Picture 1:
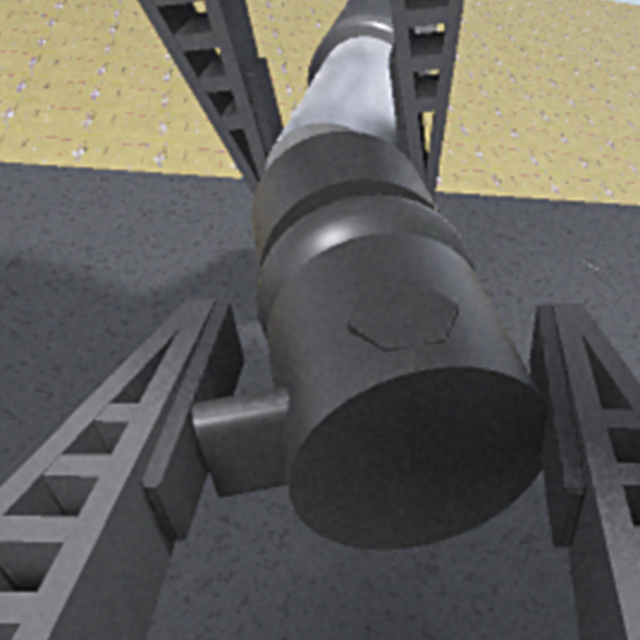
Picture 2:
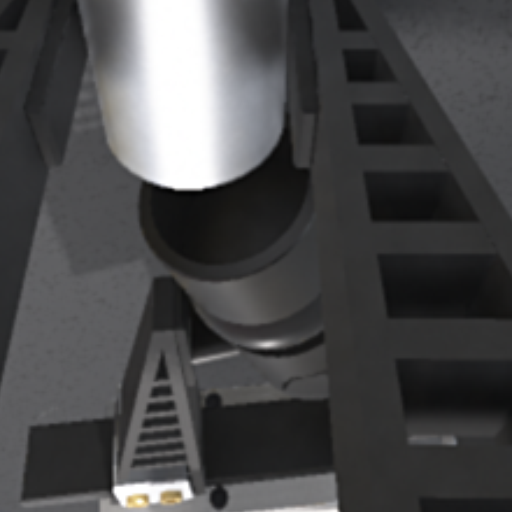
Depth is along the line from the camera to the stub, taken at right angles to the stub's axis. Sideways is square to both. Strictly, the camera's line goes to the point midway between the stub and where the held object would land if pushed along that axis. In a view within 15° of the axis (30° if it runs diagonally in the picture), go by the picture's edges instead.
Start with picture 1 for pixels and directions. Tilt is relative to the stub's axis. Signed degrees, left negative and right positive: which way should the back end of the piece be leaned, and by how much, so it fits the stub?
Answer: -18°
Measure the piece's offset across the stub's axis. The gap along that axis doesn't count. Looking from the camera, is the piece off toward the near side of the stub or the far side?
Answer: Near side
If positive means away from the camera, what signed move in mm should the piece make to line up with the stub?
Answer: +3 mm
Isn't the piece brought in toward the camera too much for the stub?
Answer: Yes
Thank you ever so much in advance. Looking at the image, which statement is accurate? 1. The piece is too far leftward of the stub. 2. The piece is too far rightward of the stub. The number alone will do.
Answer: 2
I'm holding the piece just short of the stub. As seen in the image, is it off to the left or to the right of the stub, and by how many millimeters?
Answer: To the right, 3 mm
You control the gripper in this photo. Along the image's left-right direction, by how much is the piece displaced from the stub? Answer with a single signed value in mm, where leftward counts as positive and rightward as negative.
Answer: -3 mm
